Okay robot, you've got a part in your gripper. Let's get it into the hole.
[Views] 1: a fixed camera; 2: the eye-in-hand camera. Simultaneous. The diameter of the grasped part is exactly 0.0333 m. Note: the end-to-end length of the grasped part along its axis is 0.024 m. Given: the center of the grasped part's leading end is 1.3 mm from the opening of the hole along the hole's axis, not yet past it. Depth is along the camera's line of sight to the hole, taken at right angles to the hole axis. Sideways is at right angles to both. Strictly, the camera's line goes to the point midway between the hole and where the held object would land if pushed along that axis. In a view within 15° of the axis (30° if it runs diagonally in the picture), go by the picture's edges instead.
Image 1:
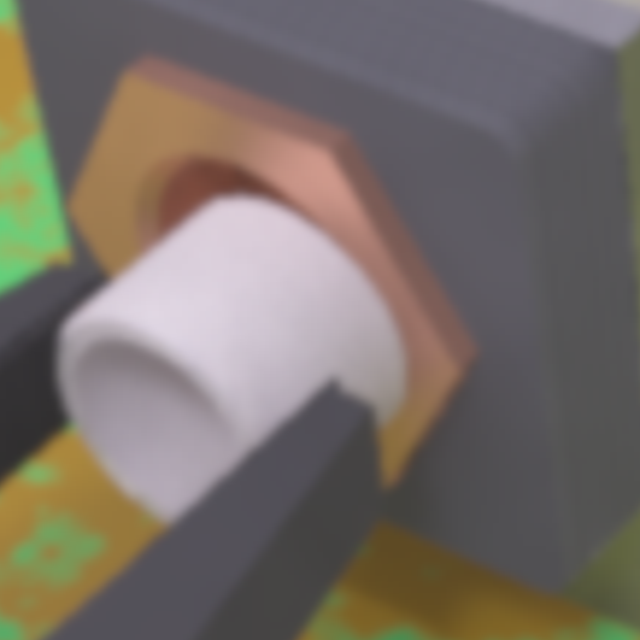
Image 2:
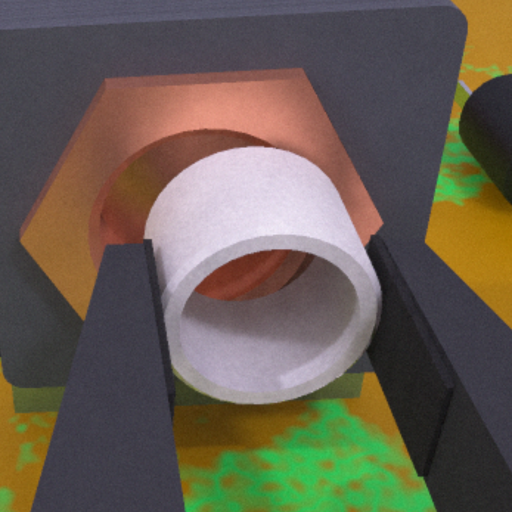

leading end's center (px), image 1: (295, 316)
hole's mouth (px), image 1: (256, 288)
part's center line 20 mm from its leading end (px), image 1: (186, 412)
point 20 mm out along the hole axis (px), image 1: (147, 382)
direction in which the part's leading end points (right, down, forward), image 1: [0.56, -0.57, 0.60]
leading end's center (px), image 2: (243, 236)
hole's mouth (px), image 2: (200, 232)
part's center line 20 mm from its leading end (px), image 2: (264, 307)
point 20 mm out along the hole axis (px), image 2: (217, 302)
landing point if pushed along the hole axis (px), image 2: (242, 232)
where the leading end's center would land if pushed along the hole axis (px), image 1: (302, 310)
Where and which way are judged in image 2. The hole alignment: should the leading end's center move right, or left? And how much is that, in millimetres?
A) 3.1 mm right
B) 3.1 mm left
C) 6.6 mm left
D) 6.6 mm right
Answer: C
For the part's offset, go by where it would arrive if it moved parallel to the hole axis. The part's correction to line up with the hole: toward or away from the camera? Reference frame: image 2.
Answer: Toward
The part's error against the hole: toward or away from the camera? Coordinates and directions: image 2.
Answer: Away
